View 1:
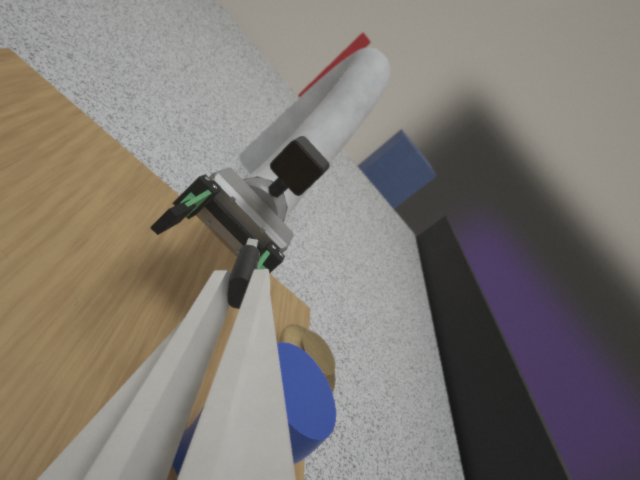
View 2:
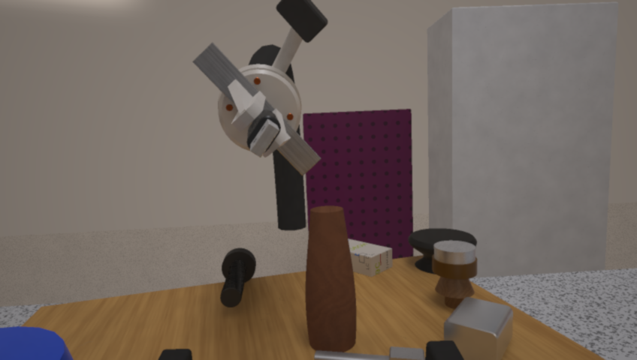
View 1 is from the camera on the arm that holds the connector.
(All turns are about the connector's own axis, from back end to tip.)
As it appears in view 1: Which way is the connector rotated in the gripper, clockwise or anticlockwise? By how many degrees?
12 deg clockwise
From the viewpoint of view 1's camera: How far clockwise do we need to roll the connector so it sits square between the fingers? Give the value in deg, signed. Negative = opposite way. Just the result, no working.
-12
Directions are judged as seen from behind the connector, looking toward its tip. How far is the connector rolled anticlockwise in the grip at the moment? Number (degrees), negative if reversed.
-12
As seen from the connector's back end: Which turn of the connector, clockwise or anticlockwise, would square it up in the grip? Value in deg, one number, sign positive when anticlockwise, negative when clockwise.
12
